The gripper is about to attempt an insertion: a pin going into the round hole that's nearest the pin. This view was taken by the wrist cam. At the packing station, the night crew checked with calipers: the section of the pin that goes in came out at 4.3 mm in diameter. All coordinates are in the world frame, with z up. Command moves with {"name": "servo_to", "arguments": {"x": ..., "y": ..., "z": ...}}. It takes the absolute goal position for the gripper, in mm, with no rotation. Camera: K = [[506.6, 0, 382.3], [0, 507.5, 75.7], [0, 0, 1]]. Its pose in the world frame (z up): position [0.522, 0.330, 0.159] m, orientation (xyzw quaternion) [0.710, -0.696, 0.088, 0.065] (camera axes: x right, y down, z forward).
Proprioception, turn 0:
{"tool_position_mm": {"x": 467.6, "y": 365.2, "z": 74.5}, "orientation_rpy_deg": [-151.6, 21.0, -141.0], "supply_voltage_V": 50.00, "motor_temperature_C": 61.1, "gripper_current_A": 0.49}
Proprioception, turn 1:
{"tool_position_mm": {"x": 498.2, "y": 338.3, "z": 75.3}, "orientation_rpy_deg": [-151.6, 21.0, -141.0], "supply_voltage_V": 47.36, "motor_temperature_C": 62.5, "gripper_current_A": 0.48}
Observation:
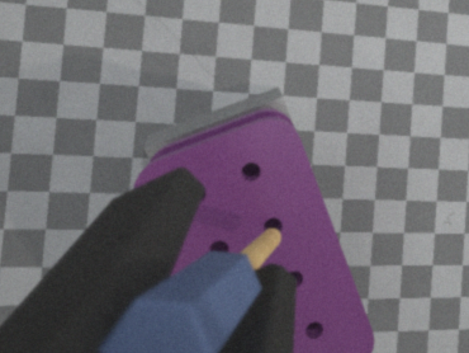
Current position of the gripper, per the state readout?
{"x": 498.2, "y": 338.3, "z": 75.3}
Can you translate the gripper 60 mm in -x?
{"name": "servo_to", "arguments": {"x": 438.2, "y": 338.3, "z": 75.3}}
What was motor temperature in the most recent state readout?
62.5 C
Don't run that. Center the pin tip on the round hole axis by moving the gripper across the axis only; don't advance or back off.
{"name": "servo_to", "arguments": {"x": 498.5, "y": 337.7, "z": 75.3}}
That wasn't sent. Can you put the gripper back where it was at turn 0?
{"name": "servo_to", "arguments": {"x": 467.6, "y": 365.2, "z": 74.5}}
